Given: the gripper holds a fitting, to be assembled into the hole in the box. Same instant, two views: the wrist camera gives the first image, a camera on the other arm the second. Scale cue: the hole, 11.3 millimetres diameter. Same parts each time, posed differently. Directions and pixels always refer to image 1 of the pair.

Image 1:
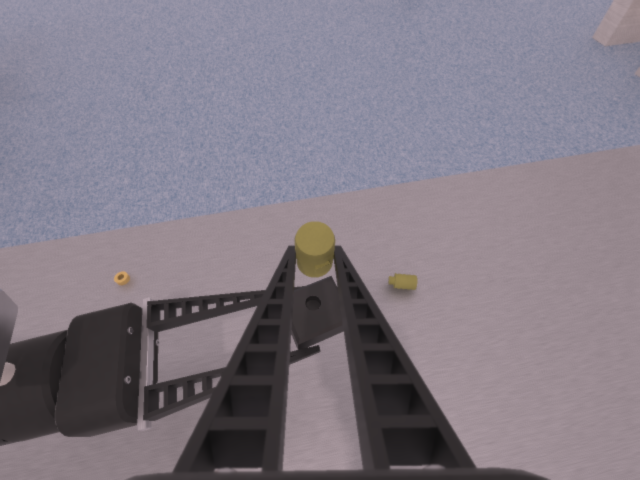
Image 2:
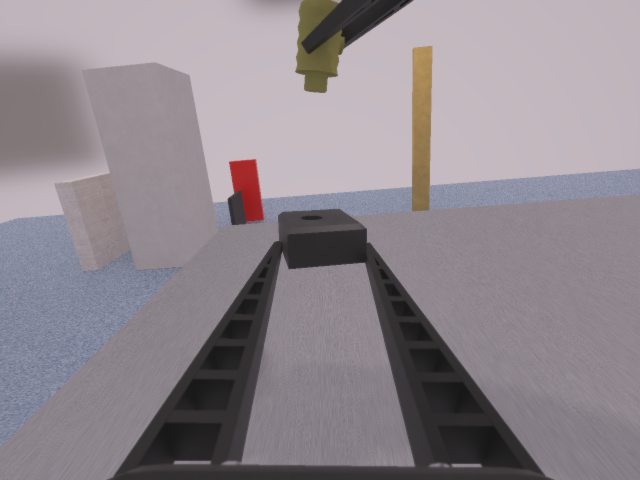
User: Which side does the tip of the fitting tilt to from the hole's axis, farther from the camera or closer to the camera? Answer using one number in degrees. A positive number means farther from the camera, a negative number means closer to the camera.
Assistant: 5.9
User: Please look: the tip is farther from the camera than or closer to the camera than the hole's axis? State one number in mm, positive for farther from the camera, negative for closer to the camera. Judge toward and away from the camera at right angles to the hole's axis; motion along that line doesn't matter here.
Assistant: -2.8
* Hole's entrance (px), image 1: (313, 302)

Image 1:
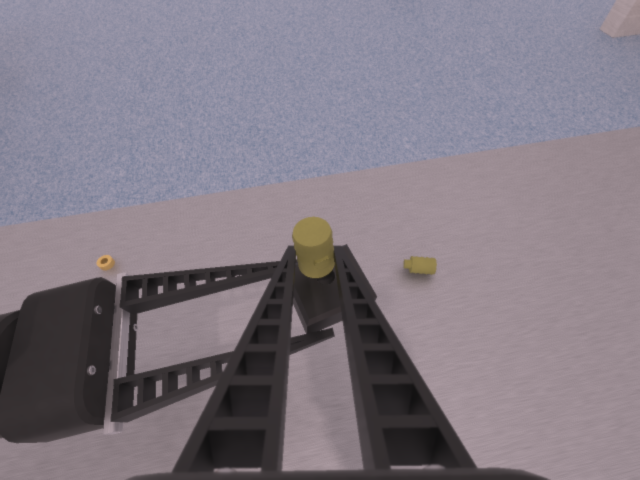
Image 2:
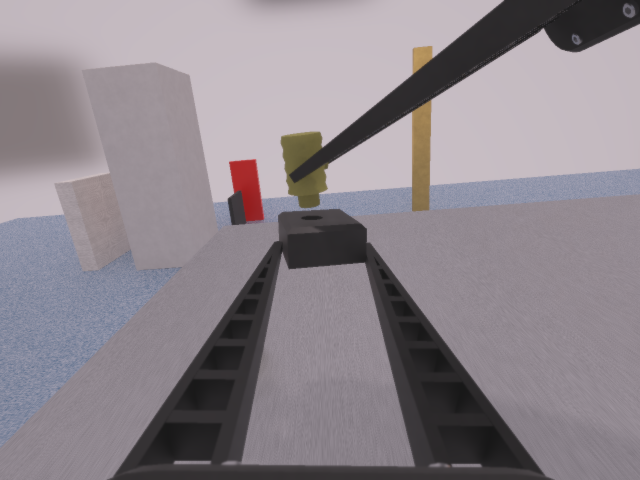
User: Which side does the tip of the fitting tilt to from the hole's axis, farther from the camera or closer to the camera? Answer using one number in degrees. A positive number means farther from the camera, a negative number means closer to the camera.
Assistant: -4.1
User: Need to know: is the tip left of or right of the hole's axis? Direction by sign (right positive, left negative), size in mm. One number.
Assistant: -4.7
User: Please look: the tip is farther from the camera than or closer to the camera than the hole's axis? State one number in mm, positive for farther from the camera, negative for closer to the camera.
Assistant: -0.5
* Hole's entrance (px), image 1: (325, 275)

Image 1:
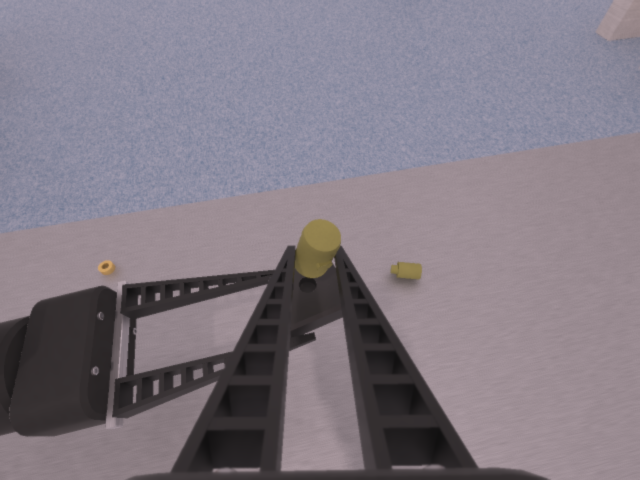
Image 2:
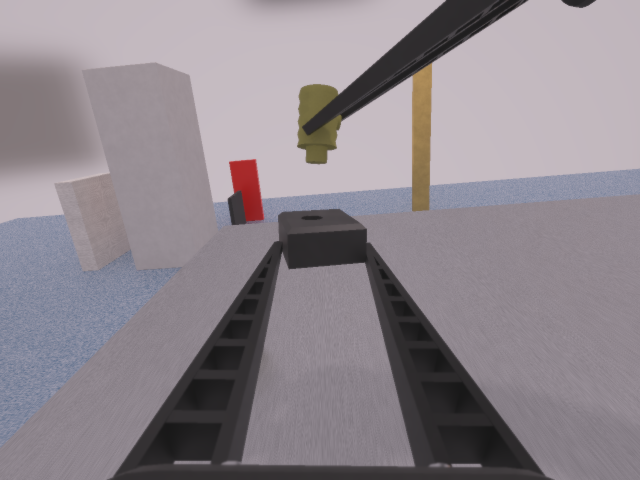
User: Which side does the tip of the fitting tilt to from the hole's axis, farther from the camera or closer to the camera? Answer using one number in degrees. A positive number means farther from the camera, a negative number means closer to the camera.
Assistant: 0.6
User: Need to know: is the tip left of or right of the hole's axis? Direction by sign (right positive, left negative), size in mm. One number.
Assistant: 0.1
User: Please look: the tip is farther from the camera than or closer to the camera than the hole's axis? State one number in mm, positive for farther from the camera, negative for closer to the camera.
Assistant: -2.8
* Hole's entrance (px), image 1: (307, 284)

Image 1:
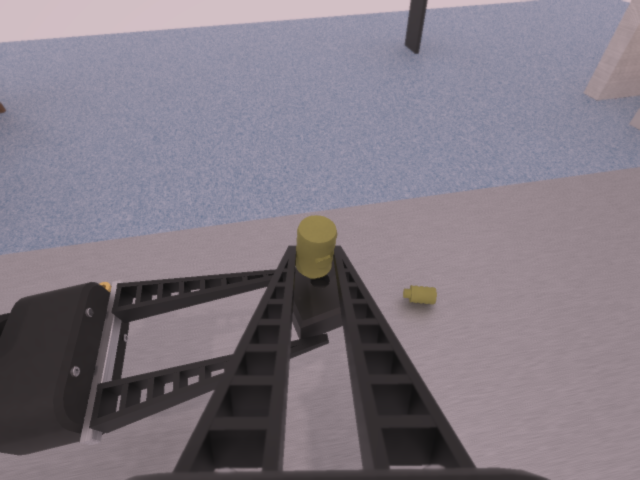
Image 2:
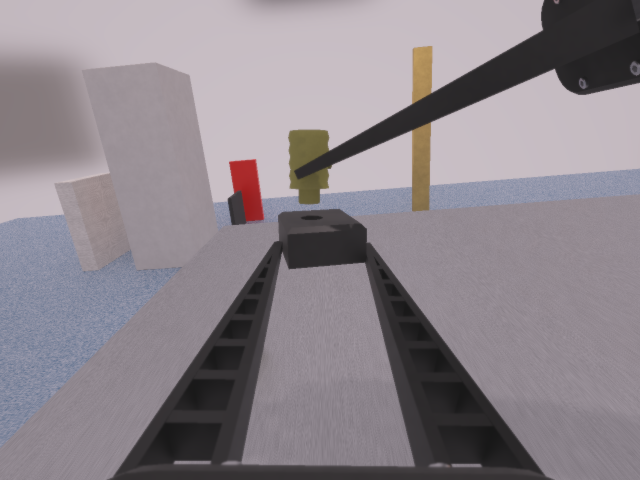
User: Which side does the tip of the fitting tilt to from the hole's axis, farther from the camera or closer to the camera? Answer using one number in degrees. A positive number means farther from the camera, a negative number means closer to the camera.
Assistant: -0.2
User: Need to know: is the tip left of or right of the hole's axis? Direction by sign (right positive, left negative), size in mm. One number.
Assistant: -4.6
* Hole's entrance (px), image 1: (320, 280)
